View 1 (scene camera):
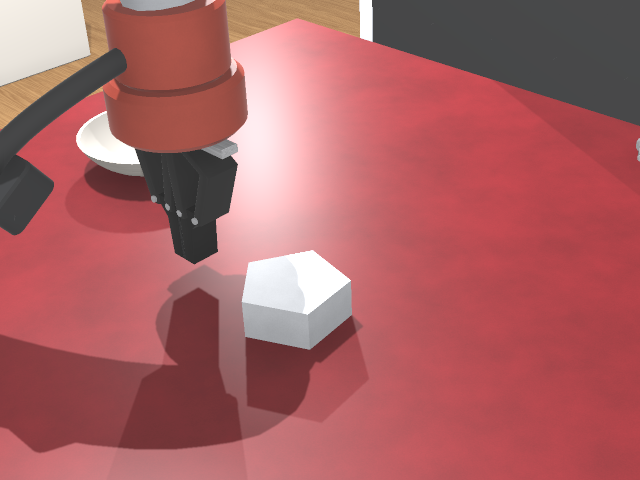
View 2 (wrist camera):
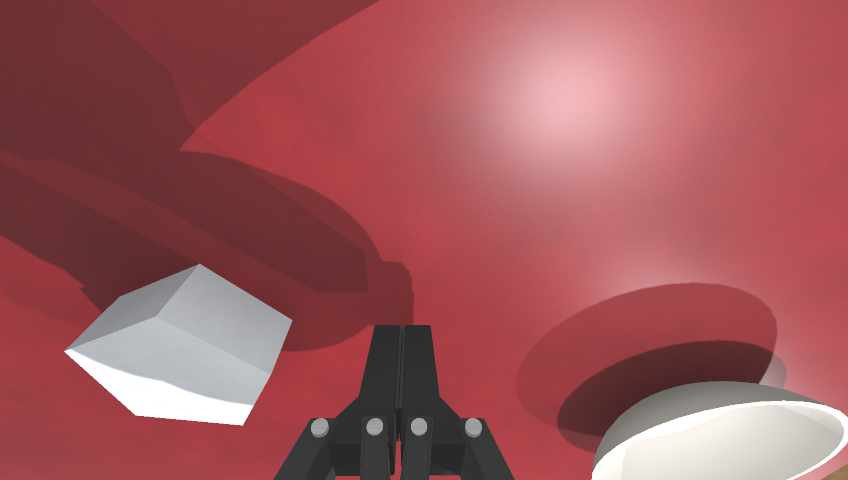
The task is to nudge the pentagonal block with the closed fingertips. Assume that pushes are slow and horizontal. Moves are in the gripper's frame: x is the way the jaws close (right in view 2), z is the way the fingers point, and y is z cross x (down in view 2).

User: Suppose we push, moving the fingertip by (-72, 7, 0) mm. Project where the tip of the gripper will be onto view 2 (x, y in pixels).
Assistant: (222, 353)

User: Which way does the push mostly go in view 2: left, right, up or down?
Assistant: left

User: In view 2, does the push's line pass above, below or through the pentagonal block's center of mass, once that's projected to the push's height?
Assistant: Through it

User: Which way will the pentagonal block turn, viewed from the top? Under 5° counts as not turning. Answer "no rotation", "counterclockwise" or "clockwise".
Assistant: no rotation
